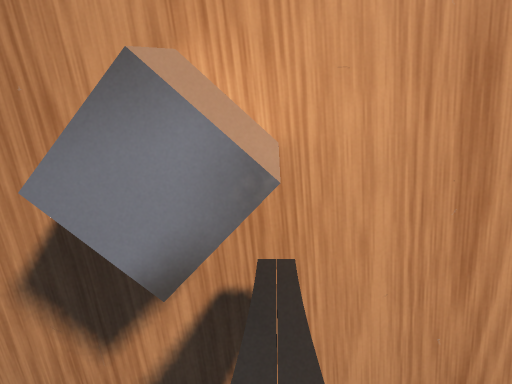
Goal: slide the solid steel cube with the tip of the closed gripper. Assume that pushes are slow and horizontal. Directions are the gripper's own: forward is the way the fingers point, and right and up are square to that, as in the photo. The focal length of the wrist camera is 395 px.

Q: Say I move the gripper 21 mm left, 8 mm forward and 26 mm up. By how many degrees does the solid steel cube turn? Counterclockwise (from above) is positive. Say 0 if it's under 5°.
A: 0
